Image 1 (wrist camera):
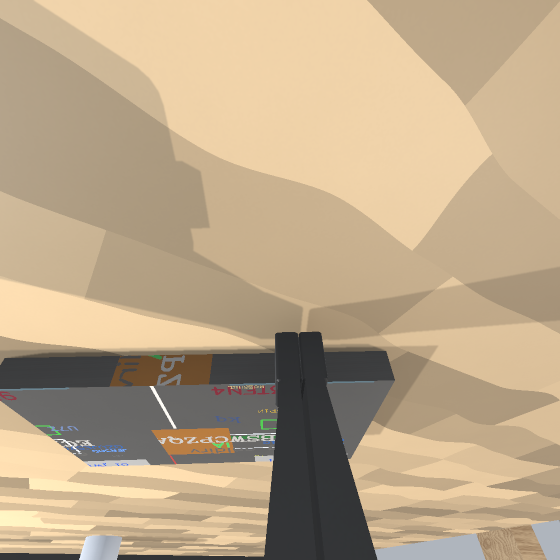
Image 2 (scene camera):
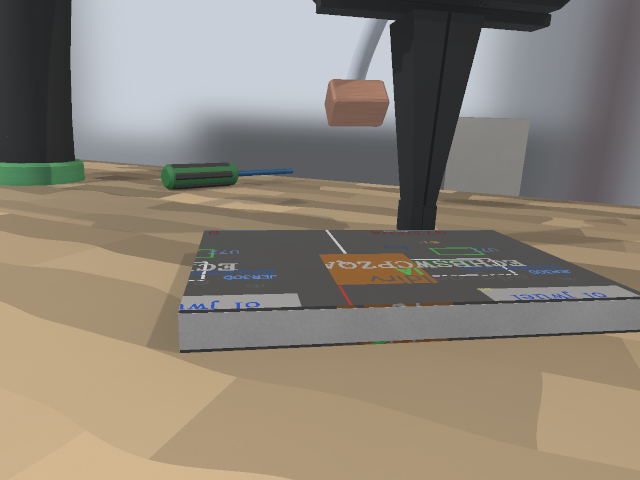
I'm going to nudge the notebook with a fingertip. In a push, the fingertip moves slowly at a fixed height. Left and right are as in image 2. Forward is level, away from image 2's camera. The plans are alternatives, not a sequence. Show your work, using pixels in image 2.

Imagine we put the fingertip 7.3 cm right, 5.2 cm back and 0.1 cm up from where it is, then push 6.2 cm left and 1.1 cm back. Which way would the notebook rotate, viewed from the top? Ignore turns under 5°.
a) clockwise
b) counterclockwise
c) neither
Center of mass: (385, 272)
Path: (598, 263) to (469, 265)
Looking along the push, its line passes 0.1 cm right of the center of mass.
That leaves almost no lever to turn it.
Answer: c

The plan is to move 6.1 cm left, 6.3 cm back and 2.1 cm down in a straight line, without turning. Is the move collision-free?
Path of the gripper's tip: (414, 232) to (300, 306)
Height above the table: 0.8 cm to -1.3 cm
After 1.2 cm, a finger hits the notebook at (398, 230).
Answer: No

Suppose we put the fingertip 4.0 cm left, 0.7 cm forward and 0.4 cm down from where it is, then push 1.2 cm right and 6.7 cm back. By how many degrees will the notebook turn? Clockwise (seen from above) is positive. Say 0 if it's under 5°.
Center of mass: (385, 272)
Path: (342, 233) to (376, 270)
Looking along the push, its line passes 0.1 cm right of the center of mass.
That leaves almost no lever to turn it.
Answer: 0

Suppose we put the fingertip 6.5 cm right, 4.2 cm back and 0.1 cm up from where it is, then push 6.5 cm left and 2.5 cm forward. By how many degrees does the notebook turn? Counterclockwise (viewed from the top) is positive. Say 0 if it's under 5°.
Center of mass: (385, 272)
Path: (568, 256) to (420, 238)
Looking along the push, its line passes 5.9 cm right of the center of mass.
Pushing on the right turns it counterclockwise.
Answer: 23

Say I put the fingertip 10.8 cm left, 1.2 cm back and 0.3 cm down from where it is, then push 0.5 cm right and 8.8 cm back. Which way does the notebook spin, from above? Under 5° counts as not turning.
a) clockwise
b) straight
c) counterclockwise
Center of mass: (385, 272)
Path: (218, 236) to (179, 296)
Looking along the push, its line passes 7.8 cm right of the center of mass.
Pushing on the right turns it counterclockwise.
Answer: c
